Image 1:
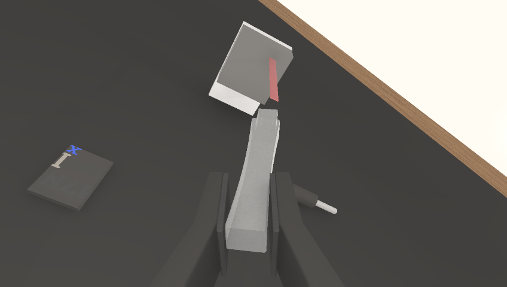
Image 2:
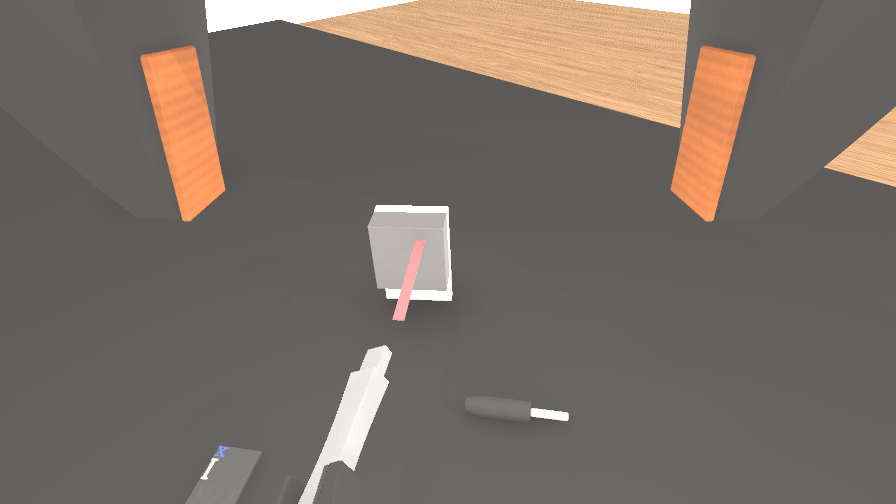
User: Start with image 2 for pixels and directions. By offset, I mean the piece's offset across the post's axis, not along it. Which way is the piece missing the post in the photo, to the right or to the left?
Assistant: It's missing it to the left.
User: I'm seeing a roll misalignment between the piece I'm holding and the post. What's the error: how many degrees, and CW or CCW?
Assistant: 28° CCW
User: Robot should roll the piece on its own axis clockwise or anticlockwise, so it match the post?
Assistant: clockwise
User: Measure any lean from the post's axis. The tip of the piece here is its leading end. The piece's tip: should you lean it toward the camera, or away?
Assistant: away
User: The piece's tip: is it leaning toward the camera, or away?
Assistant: toward
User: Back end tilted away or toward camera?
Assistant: away
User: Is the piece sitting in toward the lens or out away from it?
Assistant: out
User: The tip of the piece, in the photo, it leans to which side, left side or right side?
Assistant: right
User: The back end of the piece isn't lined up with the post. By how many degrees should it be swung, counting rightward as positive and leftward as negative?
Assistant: +4°
